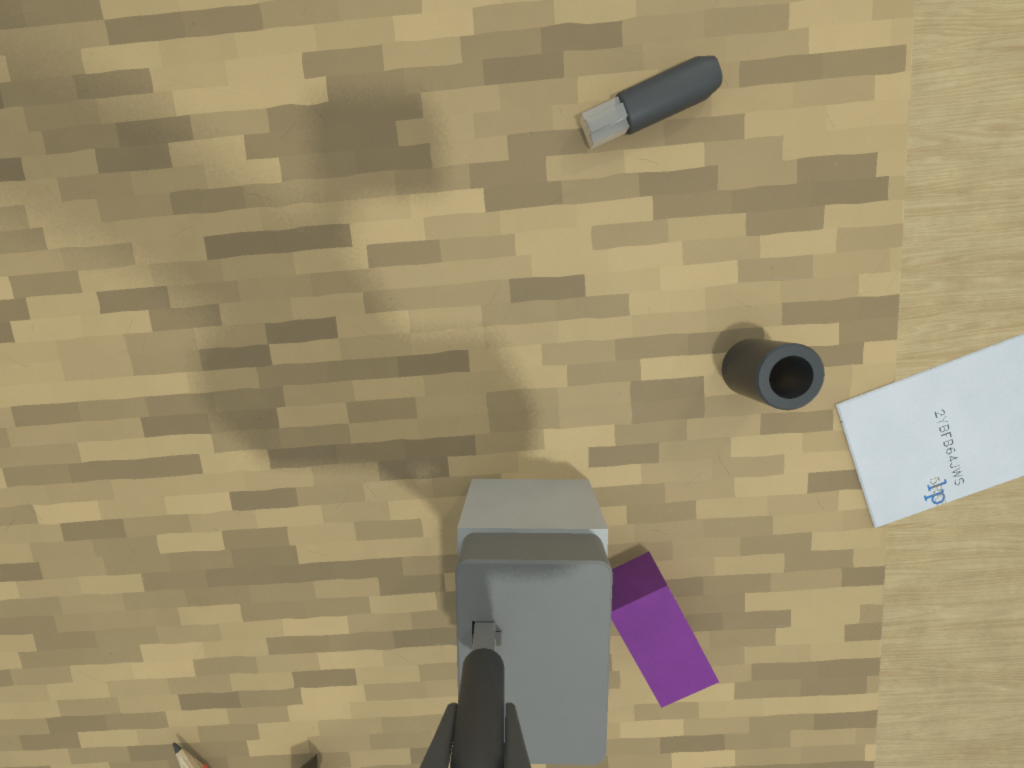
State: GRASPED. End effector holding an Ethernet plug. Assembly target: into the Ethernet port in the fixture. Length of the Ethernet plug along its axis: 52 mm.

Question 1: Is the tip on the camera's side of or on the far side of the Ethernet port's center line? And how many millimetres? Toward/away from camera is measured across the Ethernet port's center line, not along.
Camera's side, 0.3 mm
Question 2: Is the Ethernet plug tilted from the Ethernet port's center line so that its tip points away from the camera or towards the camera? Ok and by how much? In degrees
Away, 5 deg
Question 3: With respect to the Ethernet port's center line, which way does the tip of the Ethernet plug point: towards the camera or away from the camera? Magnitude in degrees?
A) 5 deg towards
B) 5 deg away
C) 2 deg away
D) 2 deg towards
B
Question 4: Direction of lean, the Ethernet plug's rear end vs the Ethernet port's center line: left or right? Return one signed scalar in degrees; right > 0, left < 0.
+2
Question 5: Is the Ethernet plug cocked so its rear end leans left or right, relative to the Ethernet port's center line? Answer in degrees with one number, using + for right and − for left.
+2
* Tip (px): [485, 639]
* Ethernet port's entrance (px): [482, 638]
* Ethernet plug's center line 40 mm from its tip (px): [478, 748]
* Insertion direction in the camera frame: [0.02, -0.16, 0.99]
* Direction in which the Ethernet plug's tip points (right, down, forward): [-0.02, -0.08, 1.00]
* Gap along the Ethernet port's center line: 0.7 mm
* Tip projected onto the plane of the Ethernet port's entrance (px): [485, 637]
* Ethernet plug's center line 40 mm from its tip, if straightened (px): [471, 760]
